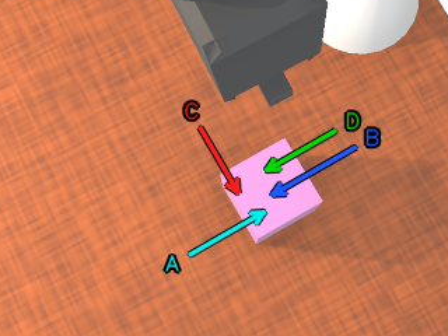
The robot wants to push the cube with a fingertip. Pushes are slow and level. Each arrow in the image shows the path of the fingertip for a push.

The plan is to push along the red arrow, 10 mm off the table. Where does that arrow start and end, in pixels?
From [200, 128] to [237, 192]

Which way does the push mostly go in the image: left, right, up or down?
down

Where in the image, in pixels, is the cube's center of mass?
[269, 193]

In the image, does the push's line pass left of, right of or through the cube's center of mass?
Left of it

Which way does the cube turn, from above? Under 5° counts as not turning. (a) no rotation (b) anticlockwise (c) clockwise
b
